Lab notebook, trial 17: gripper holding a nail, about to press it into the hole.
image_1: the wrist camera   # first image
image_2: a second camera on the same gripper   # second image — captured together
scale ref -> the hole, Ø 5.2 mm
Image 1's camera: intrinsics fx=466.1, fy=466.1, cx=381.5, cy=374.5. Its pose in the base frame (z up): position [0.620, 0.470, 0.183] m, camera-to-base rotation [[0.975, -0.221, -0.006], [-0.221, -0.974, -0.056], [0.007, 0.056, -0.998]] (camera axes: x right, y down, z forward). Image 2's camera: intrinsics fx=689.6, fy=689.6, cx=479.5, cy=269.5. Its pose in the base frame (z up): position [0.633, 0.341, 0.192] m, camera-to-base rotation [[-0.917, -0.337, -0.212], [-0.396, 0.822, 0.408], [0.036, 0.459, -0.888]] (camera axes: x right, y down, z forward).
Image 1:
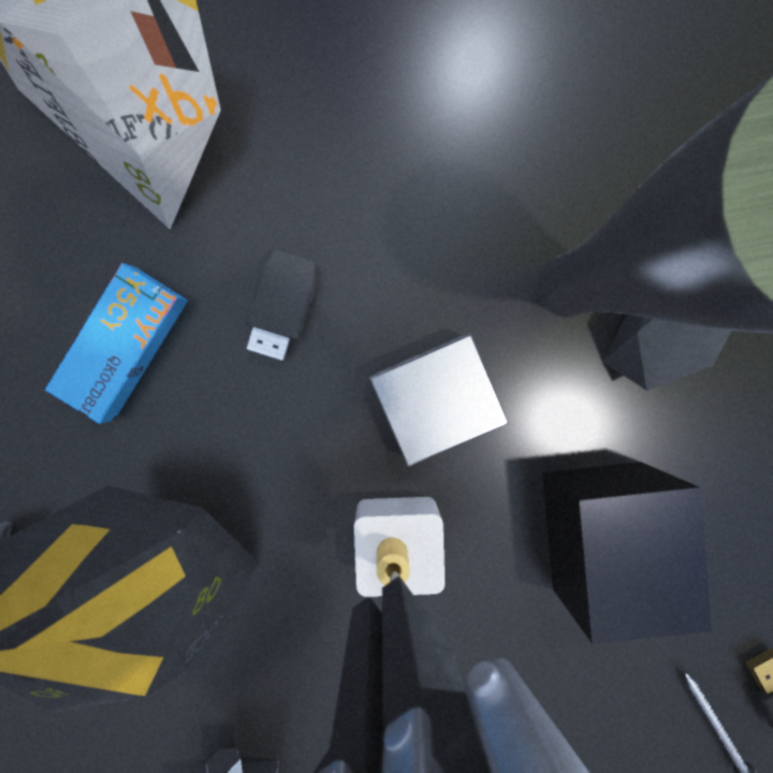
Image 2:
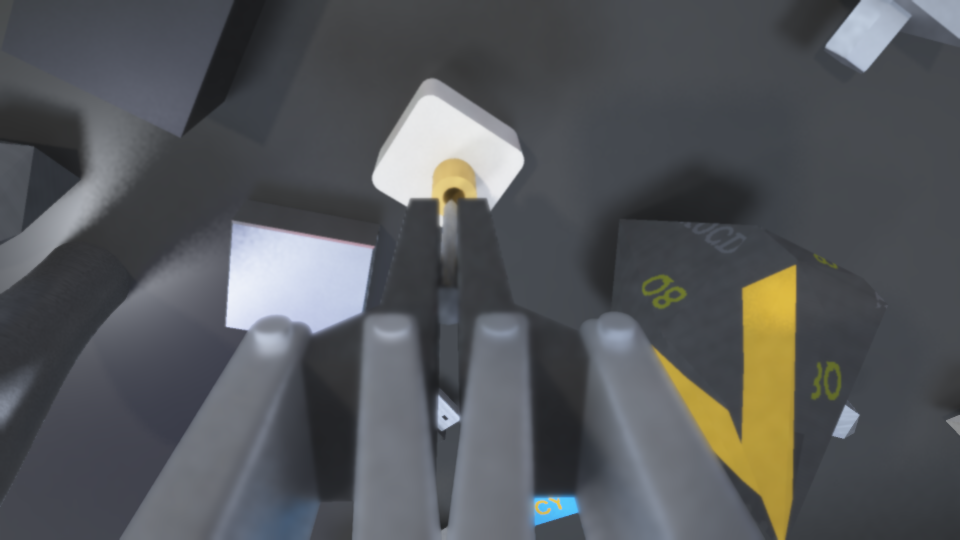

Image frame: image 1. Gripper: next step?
It's lined up and straight, so guide it straight in.
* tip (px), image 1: [394, 571]
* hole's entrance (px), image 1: [393, 571]
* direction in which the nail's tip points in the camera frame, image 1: [-0.01, -0.03, 1.00]
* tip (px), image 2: [451, 200]
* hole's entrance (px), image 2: [454, 198]
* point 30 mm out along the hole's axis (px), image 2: [454, 251]
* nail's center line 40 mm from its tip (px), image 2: [448, 281]
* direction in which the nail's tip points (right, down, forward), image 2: [-0.02, -0.48, 0.88]
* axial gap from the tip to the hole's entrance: 1.4 mm
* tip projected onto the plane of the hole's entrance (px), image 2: [451, 198]
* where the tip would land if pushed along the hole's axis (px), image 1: [394, 569]
